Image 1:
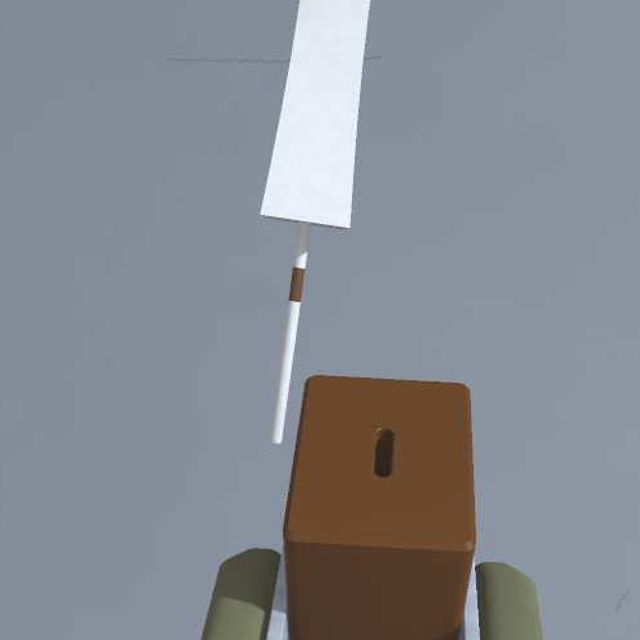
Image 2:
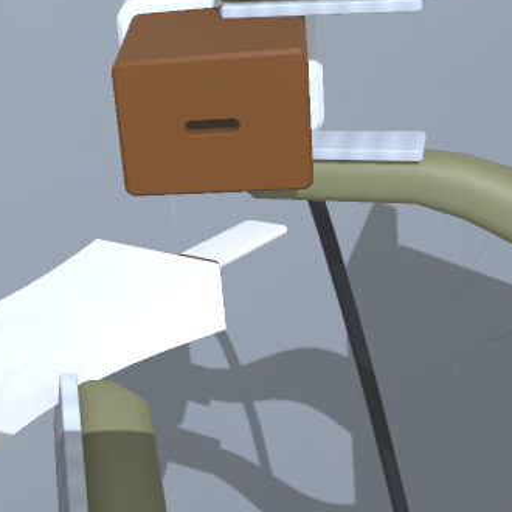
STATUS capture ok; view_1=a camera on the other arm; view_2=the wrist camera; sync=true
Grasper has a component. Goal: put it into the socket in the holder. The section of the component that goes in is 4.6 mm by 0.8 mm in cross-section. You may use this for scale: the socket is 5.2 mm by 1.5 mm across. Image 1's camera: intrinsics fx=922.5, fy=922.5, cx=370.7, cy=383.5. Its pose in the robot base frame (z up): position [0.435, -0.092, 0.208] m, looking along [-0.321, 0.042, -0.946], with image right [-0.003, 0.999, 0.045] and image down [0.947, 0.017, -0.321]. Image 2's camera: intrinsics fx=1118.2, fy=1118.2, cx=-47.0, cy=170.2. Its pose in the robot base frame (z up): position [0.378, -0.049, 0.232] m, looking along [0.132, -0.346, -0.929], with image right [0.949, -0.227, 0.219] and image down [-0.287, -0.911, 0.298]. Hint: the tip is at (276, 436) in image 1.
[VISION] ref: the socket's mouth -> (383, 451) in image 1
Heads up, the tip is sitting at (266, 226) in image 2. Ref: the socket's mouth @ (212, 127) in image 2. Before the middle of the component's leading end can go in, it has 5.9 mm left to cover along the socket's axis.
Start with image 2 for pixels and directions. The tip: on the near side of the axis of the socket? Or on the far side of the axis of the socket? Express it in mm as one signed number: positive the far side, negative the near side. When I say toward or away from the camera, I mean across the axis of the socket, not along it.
7.0
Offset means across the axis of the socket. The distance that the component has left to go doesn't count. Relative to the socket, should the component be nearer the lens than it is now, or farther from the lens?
Nearer
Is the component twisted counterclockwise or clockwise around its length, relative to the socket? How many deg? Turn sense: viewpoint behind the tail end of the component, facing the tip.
counterclockwise, 4 deg
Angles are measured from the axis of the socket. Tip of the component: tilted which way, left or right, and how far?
35° to the right
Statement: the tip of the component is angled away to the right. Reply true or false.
true
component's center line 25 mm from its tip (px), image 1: (325, 74)
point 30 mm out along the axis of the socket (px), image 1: (404, 91)
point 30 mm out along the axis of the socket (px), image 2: (190, 285)
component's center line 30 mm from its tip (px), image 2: (29, 347)
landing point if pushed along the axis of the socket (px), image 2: (267, 198)
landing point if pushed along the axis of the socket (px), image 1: (279, 491)
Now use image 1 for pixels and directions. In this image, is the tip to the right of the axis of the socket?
no
